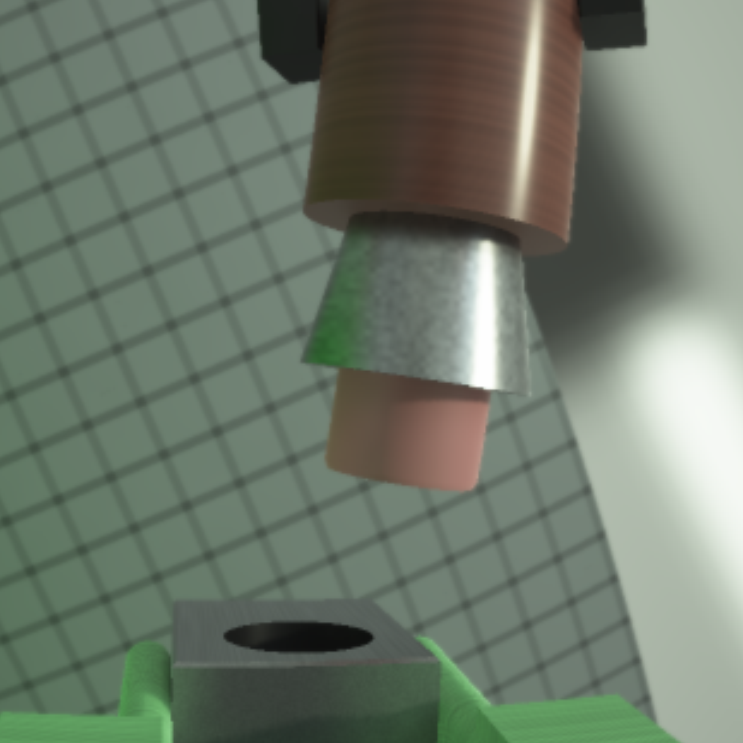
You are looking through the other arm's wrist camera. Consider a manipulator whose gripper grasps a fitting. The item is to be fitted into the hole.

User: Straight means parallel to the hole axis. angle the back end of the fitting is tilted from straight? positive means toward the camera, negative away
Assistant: +2°

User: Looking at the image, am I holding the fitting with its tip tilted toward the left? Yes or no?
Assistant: Yes

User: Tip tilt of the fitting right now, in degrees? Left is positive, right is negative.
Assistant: +9°

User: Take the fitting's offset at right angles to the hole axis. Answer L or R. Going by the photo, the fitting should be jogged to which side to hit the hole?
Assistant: L

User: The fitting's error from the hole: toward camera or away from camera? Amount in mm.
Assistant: Toward camera, 11.3 mm.

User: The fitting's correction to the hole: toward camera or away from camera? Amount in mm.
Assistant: Away from camera, 11.3 mm.
